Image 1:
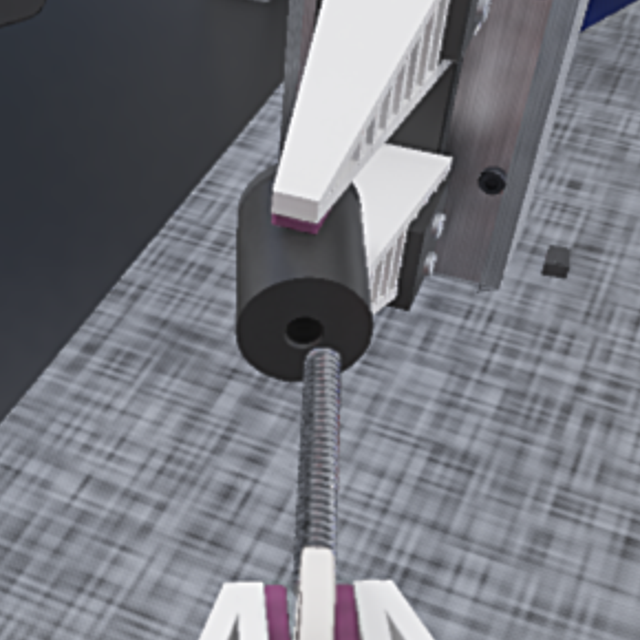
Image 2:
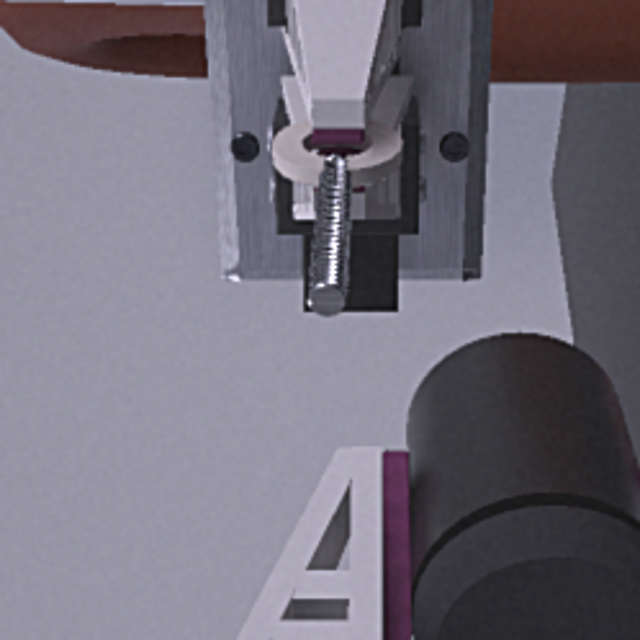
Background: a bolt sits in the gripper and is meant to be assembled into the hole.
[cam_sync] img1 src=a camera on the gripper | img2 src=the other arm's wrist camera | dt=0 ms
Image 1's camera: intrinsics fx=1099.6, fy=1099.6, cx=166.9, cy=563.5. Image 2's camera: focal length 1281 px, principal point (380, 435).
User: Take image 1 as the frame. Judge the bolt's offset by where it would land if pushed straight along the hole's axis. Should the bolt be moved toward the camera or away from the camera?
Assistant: away from the camera
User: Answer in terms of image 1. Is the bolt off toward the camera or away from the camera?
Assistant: toward the camera
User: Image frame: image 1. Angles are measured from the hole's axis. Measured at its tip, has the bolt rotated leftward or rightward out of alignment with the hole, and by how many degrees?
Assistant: Rightward, 4°
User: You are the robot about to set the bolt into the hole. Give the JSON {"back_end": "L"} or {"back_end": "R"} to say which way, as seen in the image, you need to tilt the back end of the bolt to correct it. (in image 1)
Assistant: {"back_end": "R"}
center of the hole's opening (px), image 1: (304, 332)
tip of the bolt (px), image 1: (322, 361)
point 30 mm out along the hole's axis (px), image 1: (311, 509)
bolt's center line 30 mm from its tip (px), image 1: (313, 590)
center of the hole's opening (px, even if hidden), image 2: (513, 427)
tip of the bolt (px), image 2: (327, 301)
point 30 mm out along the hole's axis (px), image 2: (487, 271)
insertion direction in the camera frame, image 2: [0.00, 0.54, -0.84]
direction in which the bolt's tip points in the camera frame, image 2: [0.00, 0.59, -0.80]
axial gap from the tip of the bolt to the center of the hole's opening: 23.2 mm
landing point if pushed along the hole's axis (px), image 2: (317, 427)
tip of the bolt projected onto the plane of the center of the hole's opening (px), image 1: (315, 226)
